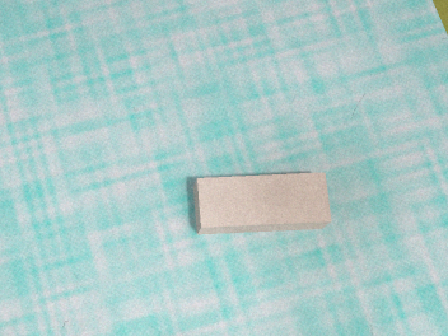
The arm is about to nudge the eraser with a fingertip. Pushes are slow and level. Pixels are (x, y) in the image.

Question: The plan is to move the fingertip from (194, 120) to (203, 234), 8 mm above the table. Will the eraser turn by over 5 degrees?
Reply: Yes
